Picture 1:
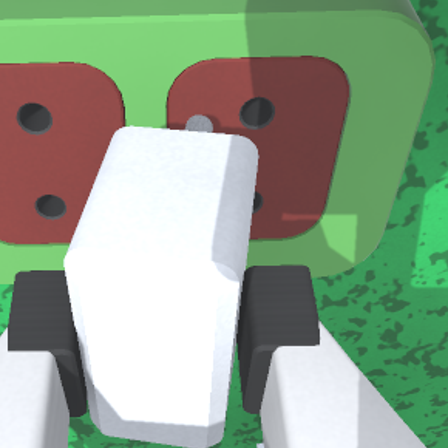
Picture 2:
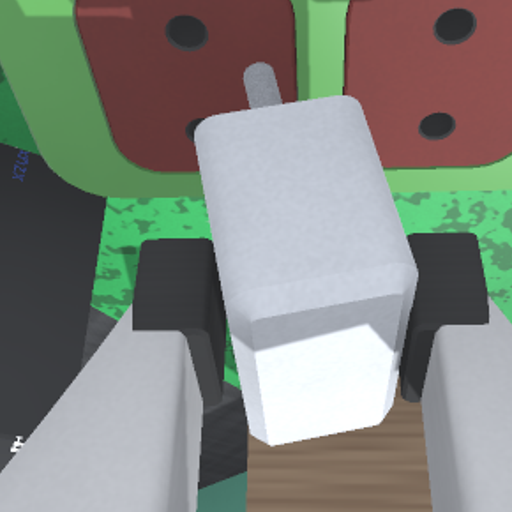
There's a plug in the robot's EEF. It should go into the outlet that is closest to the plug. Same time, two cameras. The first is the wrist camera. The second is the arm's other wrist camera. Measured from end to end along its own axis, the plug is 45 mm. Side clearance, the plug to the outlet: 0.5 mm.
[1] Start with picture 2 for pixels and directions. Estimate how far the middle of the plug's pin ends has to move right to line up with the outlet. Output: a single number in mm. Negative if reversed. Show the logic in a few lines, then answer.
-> Tip at [262, 123], outlet at [196, 86]
Gap along the axis ≈ 6.2 mm
Pushed straight in, it lands at [262, 94]
Its miss has a component of 67.2 px right
Scale that way ≈ 6.52 px/mm
Offset = 67.2 / 6.52 = 10.3 mm
Final answer: -10.3
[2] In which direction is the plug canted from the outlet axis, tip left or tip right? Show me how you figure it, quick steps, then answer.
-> Tip at [262, 123]
30 mm back along its center line: [302, 284]
If it were straight, that would be at [258, 287]
The difference has a component of 43.1 px right
At about 7.59 px/mm, that's 43.1 / 7.59 = 5.7 mm
Its back end leans asin(5.7 / 30) = 11° that way, so its tip points left
Final answer: Left
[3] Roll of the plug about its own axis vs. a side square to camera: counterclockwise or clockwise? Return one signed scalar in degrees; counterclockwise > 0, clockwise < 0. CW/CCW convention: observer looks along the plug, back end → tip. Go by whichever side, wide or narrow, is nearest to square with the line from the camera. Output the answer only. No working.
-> -7
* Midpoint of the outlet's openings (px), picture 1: [251, 161]
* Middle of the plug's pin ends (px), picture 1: [198, 174]
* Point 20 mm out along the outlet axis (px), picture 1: [263, 234]
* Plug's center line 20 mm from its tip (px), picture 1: [179, 251]
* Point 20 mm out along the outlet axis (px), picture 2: [187, 185]
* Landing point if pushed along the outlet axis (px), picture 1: [196, 153]
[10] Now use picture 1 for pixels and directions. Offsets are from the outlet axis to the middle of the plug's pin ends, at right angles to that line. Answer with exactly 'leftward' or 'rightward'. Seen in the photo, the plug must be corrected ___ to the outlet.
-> rightward
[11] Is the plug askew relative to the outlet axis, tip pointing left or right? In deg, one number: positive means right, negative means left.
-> 11
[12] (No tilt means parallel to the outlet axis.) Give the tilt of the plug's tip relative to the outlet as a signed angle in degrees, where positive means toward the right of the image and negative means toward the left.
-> +11°
